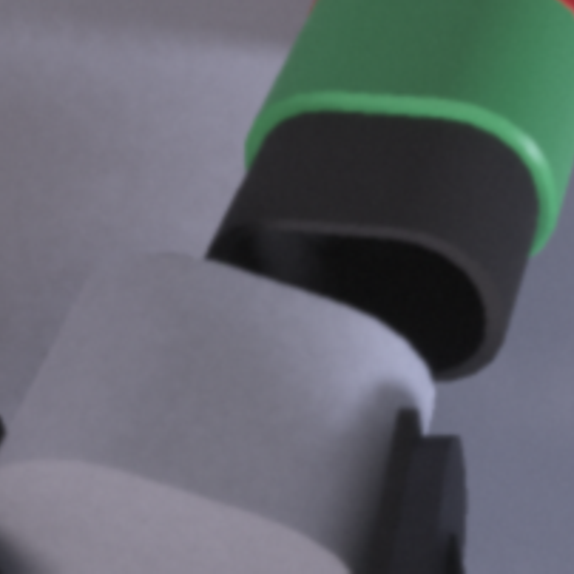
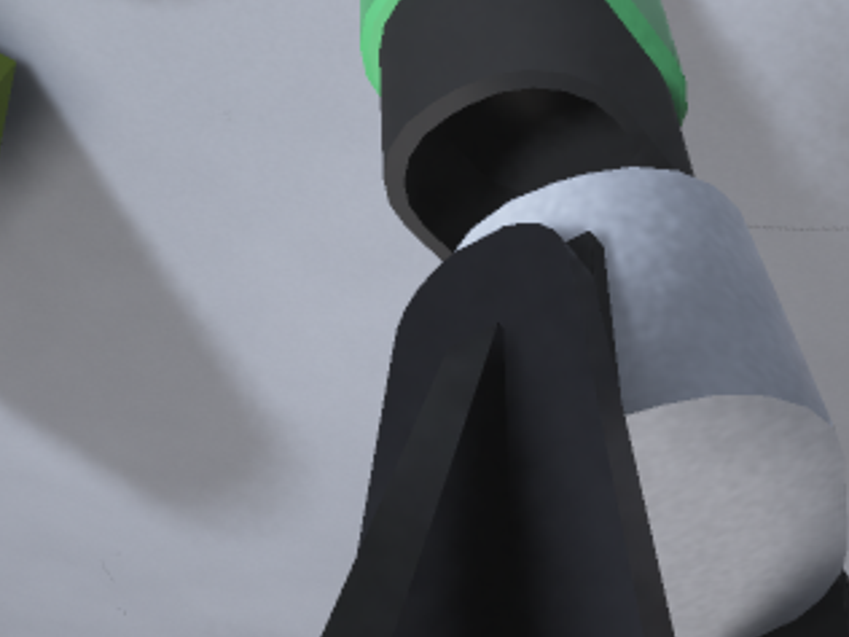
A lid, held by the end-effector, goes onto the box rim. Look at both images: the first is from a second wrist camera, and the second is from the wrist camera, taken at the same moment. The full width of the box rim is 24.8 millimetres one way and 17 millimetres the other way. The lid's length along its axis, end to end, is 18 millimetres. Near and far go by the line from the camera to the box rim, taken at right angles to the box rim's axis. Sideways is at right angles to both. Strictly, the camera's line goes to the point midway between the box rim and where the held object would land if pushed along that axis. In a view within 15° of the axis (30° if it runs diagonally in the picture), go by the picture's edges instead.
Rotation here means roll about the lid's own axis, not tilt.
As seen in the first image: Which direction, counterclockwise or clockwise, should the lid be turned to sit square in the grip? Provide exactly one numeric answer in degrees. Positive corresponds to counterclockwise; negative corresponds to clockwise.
20.6
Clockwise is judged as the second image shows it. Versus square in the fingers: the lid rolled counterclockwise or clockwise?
clockwise
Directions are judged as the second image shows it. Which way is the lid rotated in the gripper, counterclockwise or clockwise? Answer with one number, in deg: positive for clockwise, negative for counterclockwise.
20.6
